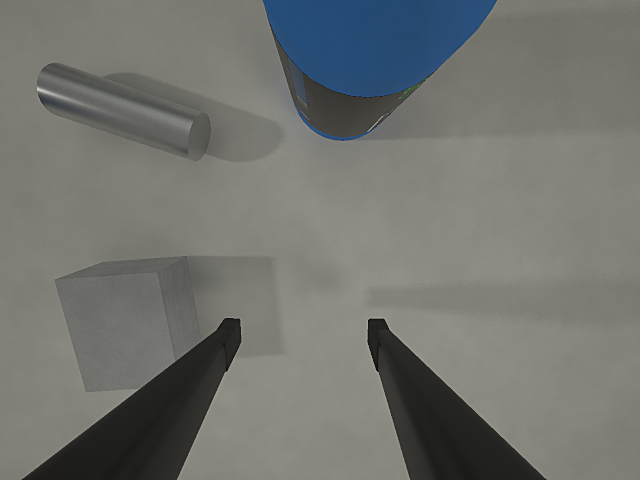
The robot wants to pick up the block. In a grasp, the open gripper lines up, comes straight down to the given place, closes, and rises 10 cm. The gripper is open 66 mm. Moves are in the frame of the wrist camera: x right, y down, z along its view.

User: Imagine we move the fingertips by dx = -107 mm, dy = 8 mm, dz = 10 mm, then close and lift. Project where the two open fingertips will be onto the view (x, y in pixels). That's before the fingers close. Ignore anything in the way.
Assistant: (54, 339) and (172, 339)

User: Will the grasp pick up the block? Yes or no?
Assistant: No

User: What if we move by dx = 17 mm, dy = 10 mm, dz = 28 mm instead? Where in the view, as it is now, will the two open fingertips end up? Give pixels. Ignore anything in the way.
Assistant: (280, 331) and (386, 331)

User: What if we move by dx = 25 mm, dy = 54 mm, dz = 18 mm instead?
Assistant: (292, 412) and (404, 411)

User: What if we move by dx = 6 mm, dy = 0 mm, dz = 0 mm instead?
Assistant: (252, 330) and (378, 330)

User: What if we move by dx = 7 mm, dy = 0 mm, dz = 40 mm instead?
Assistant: (268, 311) and (367, 311)

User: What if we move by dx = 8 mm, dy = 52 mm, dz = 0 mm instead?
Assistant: (257, 429) and (383, 429)

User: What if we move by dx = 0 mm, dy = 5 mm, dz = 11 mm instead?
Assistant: (246, 333) and (364, 333)

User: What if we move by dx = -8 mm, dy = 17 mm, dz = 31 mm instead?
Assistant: (243, 342) and (347, 342)

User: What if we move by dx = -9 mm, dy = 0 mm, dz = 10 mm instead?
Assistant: (229, 324) and (347, 324)
